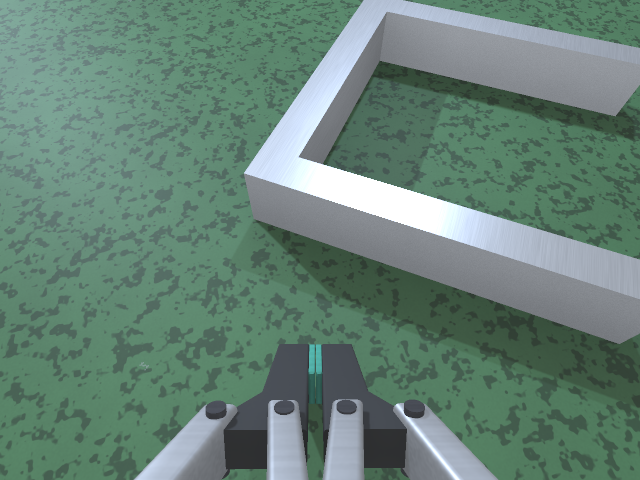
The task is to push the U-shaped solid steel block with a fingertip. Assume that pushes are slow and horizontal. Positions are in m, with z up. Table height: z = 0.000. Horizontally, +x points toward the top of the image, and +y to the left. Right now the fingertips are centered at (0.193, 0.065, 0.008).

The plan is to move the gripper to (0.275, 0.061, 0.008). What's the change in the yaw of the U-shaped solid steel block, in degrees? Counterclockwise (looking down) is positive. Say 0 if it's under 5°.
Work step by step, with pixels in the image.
The push goes from (315, 358) to (326, 167).
In the image, it goes mostly up.
The center of mass is at (425, 118). Projected to the push's height, it's at (423, 127).
The push's line passes left of the center of mass.
Pushing up, left of the center of mass, turns it clockwise.
Answer: -10
